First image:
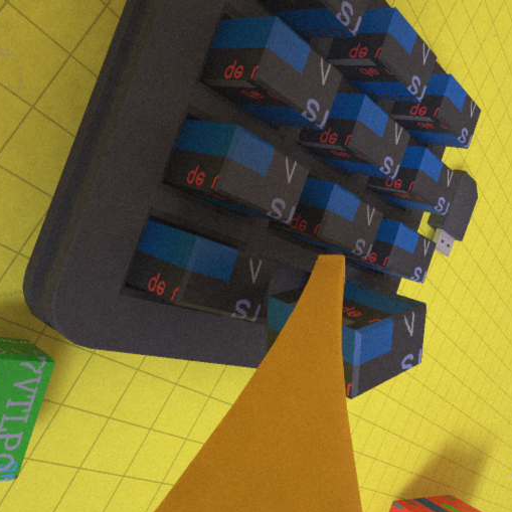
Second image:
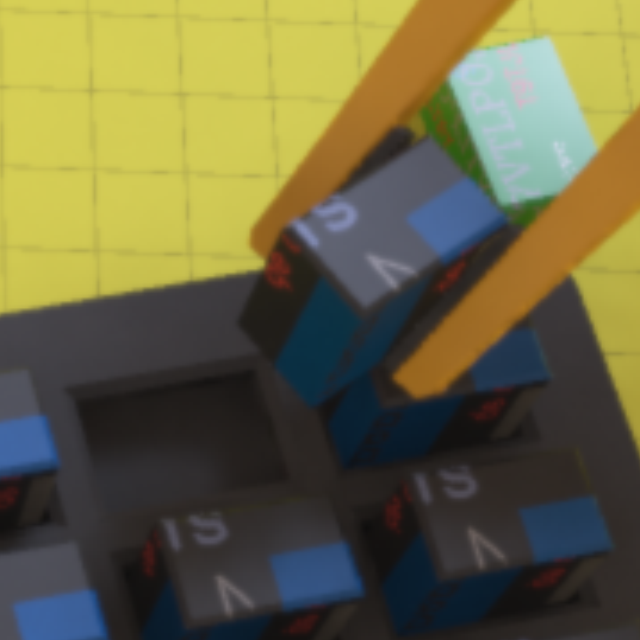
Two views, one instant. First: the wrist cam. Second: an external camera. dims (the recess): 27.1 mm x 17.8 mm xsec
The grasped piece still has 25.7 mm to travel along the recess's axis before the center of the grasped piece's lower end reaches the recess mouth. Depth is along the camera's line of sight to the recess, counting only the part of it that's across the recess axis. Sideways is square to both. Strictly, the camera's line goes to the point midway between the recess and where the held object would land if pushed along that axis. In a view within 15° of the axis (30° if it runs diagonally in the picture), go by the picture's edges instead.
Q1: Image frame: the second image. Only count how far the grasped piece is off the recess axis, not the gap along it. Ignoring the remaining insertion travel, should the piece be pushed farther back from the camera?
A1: No.

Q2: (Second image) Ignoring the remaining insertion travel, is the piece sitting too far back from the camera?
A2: Yes.

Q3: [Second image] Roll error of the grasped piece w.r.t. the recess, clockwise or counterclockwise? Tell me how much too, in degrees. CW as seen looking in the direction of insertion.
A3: counterclockwise, 24 deg

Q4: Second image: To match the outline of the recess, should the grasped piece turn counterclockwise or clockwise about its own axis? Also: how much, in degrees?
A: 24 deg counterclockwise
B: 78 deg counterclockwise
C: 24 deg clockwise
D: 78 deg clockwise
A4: C

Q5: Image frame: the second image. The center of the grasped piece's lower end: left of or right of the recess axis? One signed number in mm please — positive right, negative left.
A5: 12.2

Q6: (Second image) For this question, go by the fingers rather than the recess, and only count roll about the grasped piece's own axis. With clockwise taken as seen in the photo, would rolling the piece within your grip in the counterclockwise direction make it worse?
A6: No

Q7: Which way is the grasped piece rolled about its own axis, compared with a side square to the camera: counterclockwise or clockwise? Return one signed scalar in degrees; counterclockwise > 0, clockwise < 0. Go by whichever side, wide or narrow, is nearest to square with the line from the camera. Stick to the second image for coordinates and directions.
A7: -24
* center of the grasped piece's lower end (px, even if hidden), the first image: [303, 313]
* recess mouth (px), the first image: [284, 293]
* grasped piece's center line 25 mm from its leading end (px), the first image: [381, 344]
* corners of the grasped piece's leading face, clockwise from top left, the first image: [267, 297], [336, 279], [334, 327], [267, 352]
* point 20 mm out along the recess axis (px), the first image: [332, 311]
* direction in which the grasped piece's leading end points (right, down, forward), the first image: [-0.77, -0.23, 0.60]
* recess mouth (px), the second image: [184, 435]
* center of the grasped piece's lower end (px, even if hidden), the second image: [341, 322]
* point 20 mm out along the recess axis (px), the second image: [211, 375]
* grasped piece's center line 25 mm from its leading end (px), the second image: [390, 234]
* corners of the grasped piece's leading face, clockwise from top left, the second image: [244, 327], [372, 242], [437, 316], [309, 403]
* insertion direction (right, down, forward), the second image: [-0.05, 0.40, 0.92]
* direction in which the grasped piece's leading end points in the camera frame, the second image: [-0.05, 0.40, 0.92]
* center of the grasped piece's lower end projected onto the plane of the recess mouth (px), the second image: [298, 401]
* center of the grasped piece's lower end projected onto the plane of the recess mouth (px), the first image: [238, 288]
